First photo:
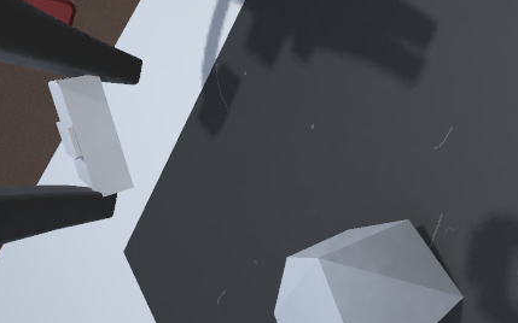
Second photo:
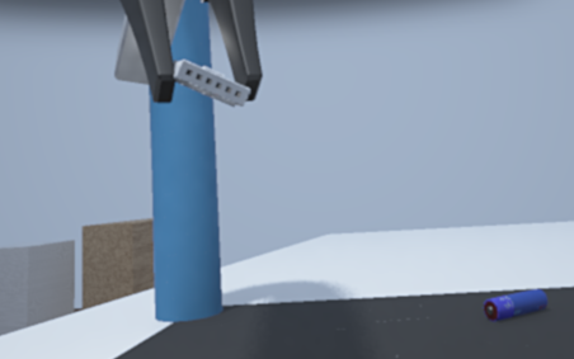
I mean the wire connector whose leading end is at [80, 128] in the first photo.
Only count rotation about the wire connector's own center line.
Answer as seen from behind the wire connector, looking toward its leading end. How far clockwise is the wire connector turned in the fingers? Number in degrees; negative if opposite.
-24.2
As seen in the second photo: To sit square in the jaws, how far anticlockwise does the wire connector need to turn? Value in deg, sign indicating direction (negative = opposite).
+24.2
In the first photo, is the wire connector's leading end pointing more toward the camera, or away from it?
away
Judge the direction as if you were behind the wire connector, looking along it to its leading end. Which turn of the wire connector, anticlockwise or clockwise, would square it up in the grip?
clockwise
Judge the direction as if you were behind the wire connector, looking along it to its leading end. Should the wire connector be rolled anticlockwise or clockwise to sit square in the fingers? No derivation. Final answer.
clockwise
